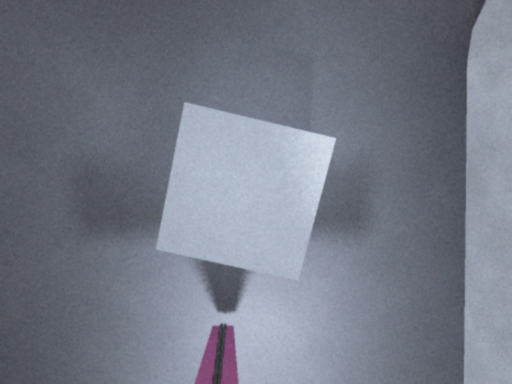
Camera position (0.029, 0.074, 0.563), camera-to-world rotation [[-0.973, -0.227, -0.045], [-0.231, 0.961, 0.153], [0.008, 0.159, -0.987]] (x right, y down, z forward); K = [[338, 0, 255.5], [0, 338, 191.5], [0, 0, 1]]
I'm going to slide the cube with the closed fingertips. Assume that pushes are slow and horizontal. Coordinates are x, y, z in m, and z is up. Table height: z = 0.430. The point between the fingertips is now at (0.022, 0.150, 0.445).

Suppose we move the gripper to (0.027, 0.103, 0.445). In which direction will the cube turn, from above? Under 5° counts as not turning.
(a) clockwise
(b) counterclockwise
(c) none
c

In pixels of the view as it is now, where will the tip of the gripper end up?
(239, 219)

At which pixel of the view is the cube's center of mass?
(245, 184)

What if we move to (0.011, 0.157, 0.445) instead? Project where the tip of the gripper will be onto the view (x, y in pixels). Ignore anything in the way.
(247, 360)

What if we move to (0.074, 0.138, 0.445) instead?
(94, 279)

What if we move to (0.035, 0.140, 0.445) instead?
(195, 307)
